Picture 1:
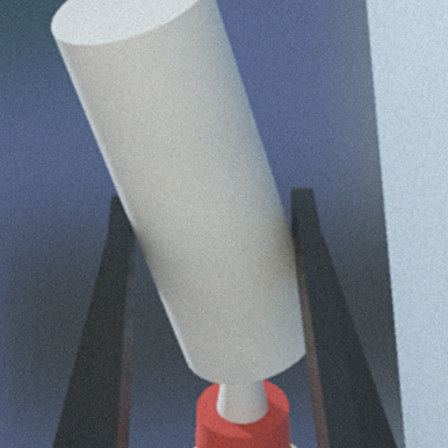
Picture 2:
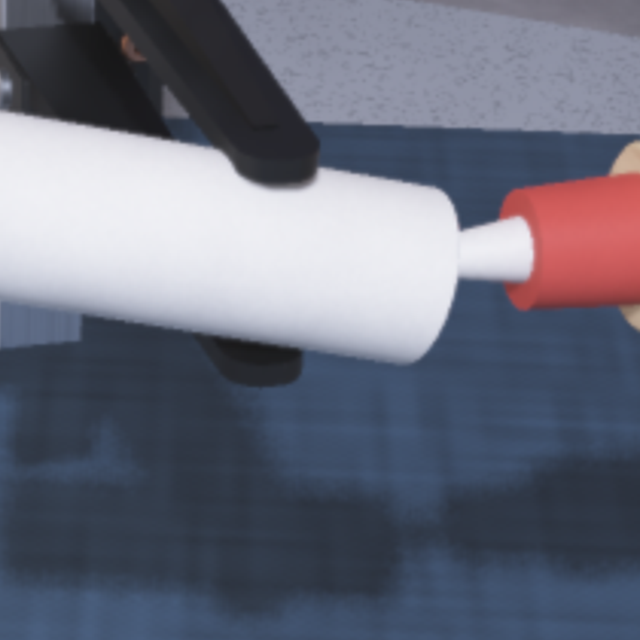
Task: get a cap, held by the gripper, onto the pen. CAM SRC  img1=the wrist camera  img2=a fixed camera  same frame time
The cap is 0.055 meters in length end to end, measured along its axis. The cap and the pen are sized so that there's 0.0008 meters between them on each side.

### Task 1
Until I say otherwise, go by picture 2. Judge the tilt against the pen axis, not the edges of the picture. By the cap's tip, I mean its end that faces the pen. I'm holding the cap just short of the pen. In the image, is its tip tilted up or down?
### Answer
Down

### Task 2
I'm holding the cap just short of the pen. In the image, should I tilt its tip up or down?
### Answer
Up

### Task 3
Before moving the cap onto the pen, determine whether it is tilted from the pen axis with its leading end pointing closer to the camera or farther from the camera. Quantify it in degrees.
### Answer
farther, 6 degrees

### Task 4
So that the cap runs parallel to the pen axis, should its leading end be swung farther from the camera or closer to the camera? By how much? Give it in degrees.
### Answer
closer, 6 degrees
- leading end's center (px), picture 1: (252, 337)
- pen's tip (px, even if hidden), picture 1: (241, 356)
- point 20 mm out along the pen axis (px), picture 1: (237, 241)
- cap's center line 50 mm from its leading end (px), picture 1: (142, 36)
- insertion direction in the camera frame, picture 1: [0.03, 0.83, 0.55]
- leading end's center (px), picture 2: (419, 276)
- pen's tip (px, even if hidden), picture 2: (440, 257)
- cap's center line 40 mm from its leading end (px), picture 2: (89, 221)
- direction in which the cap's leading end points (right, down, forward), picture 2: [0.95, 0.11, 0.31]
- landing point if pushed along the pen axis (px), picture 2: (441, 274)
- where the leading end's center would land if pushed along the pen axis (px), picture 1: (252, 351)

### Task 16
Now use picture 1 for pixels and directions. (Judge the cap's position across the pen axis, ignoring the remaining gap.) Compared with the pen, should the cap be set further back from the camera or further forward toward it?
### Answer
Further forward

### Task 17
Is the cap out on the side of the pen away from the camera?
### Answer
Yes

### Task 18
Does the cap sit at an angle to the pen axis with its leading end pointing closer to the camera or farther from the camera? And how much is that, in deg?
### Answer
farther, 1 degree

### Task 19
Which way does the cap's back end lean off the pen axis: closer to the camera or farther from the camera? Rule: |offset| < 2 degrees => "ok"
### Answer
ok
